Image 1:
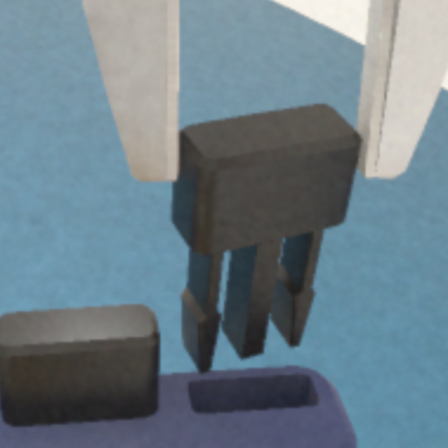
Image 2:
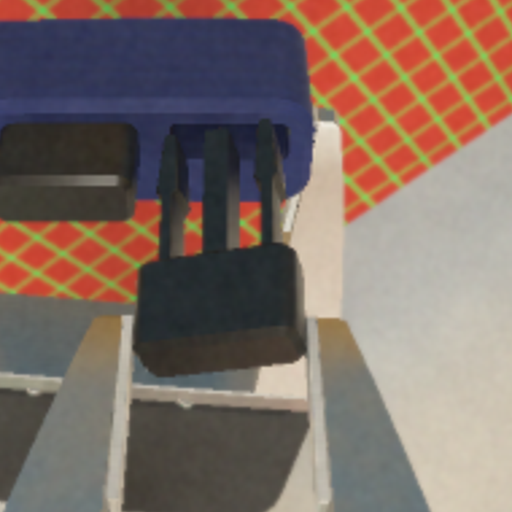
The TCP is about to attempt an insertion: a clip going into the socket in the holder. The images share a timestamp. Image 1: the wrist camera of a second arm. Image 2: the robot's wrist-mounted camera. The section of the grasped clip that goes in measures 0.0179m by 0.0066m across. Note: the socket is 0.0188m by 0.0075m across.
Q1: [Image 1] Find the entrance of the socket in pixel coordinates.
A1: (253, 393)
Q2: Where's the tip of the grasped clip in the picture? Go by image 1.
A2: (241, 343)
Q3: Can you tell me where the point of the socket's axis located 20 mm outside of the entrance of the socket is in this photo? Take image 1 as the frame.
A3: (266, 275)
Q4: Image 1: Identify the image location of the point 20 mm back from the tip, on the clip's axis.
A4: (257, 236)
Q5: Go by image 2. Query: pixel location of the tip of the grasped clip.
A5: (222, 140)
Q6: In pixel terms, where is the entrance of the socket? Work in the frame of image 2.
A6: (229, 142)
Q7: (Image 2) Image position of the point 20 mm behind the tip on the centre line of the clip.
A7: (220, 252)
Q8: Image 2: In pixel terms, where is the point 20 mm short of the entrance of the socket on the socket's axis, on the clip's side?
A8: (229, 234)
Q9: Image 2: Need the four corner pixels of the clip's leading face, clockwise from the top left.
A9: (163, 135), (270, 117), (279, 145), (176, 162)
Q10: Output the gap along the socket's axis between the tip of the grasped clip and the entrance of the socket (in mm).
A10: 5.4 mm
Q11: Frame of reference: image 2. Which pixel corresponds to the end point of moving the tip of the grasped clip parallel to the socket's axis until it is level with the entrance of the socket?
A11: (222, 118)
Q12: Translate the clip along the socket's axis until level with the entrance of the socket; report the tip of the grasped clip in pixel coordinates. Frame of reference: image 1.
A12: (238, 372)
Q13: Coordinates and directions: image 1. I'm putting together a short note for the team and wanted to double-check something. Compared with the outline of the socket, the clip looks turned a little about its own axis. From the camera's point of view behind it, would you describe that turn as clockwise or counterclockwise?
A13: Counterclockwise
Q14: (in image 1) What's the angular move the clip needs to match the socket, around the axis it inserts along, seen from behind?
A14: 15.5 degrees clockwise
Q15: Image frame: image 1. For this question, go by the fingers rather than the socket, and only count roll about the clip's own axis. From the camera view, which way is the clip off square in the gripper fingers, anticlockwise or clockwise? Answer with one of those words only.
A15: anticlockwise
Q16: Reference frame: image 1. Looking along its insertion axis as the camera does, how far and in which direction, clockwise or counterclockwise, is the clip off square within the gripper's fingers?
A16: It's 15.5° counterclockwise off square in the fingers.
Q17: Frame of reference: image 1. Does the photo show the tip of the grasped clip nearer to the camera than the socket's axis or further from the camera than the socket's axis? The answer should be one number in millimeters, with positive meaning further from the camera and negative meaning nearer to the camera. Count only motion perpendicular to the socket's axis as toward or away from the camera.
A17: 4.4
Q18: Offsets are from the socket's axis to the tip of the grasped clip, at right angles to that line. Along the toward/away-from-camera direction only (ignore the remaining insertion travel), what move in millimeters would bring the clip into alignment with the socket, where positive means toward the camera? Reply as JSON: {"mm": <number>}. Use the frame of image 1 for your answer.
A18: {"mm": 4.4}
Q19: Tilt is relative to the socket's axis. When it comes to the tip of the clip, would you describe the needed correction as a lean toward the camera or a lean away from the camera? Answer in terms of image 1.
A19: Toward
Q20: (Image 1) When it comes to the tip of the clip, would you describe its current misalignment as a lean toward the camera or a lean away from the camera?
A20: Away
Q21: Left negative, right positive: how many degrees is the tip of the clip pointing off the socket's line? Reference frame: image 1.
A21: -2.3°
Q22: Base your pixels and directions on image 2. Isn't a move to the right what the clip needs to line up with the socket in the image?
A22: Yes
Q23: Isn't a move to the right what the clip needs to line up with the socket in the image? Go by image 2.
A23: Yes
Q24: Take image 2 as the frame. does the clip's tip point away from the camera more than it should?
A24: no
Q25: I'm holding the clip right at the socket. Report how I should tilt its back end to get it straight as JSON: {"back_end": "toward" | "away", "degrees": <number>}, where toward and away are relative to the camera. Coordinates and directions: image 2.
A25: {"back_end": "toward", "degrees": 9.5}
